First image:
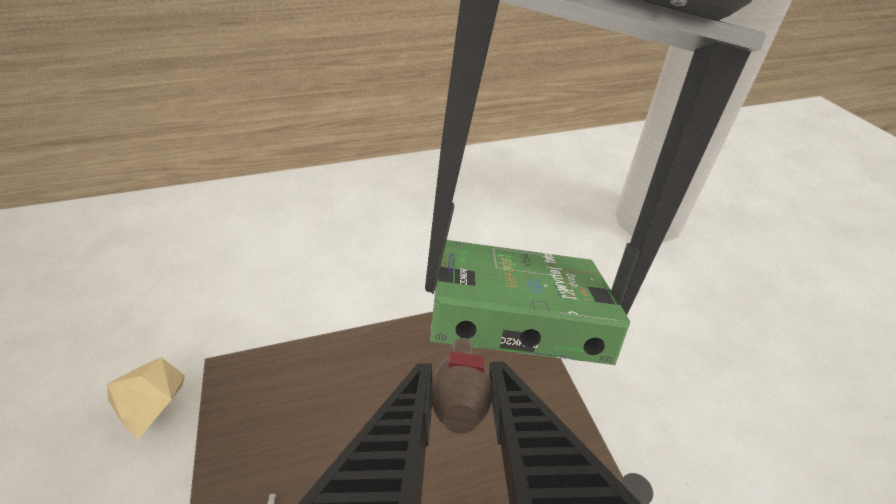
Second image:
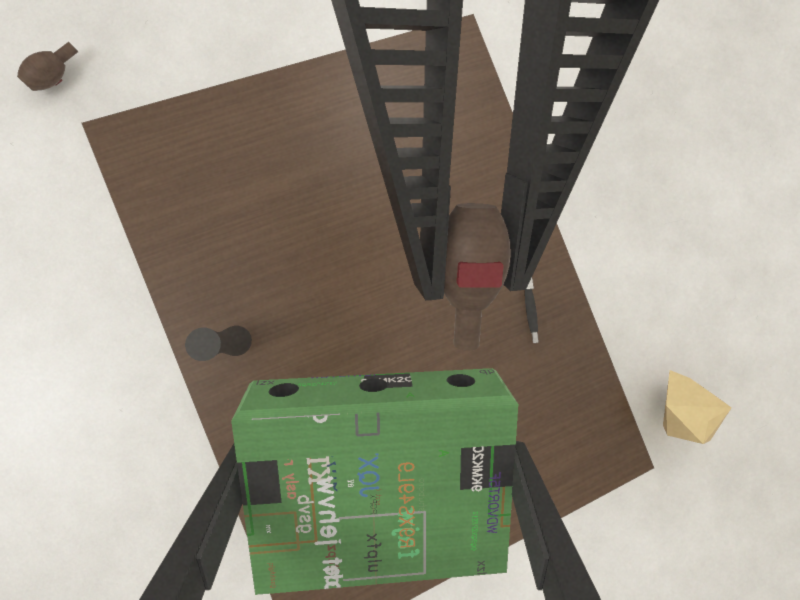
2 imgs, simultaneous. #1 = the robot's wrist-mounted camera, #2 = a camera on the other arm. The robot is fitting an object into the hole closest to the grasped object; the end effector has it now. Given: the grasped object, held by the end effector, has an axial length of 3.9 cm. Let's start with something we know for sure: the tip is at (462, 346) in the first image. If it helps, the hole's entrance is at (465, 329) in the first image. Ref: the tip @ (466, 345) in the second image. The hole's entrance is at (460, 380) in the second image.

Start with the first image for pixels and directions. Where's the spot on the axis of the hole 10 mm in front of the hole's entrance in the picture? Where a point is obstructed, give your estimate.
(466, 344)
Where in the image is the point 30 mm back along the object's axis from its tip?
(461, 399)
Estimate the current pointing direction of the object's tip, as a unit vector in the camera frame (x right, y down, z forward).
[0.04, -0.36, 0.93]
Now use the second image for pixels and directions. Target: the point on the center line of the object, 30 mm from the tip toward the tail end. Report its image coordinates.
(473, 240)
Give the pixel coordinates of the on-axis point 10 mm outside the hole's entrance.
(461, 348)
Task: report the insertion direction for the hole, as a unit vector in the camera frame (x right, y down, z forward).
[0.01, 0.96, 0.29]
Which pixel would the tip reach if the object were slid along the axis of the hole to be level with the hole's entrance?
(465, 379)
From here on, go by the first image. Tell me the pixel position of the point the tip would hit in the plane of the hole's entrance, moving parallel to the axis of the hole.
(462, 329)
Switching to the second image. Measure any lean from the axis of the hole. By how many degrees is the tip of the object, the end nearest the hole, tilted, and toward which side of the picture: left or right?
2° to the left
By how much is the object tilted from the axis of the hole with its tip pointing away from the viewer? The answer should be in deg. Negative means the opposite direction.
2
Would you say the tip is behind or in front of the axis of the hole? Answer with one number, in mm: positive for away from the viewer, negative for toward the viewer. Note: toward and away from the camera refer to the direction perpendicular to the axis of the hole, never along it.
0.5
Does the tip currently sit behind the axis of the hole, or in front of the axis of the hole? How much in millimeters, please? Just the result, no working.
Behind, 0.5 mm
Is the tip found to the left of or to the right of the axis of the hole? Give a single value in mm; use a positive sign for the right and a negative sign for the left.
1.3
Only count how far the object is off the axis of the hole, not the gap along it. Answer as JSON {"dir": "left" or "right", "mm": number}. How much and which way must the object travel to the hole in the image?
{"dir": "left", "mm": 1.3}
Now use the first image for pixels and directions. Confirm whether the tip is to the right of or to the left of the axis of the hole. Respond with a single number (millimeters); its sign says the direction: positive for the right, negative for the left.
-1.4
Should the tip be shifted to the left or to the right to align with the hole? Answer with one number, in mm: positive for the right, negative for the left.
1.4
